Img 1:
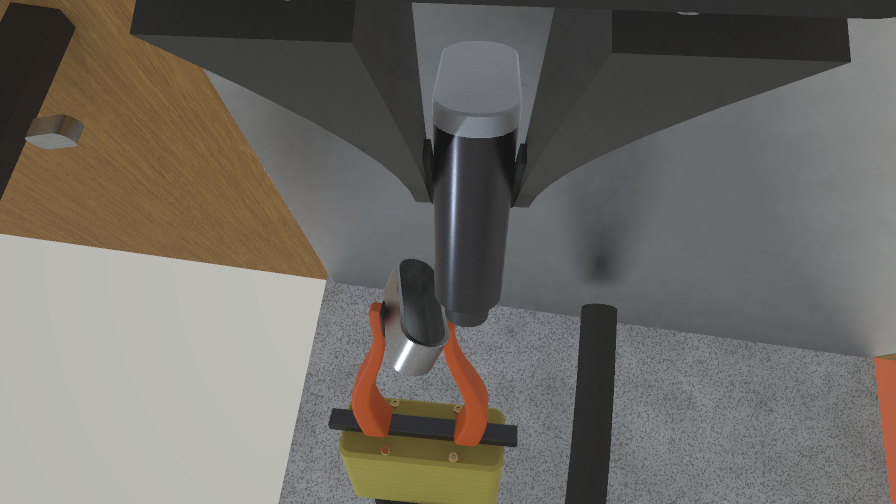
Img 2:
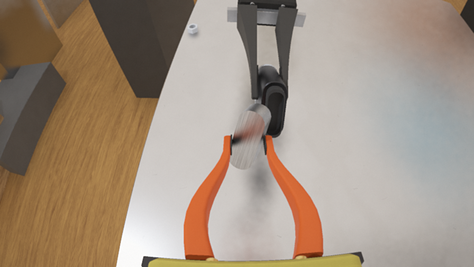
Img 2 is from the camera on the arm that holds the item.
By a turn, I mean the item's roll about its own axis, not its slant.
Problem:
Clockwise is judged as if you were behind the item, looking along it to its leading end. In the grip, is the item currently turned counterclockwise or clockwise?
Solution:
Clockwise
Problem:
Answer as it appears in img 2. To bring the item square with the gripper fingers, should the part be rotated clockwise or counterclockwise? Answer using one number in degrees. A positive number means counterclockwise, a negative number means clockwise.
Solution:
15
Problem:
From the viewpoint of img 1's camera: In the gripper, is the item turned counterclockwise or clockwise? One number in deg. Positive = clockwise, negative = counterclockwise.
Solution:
-15
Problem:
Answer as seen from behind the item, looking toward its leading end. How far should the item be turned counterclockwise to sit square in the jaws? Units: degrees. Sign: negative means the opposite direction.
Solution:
15
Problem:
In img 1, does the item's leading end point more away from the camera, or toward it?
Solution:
Toward
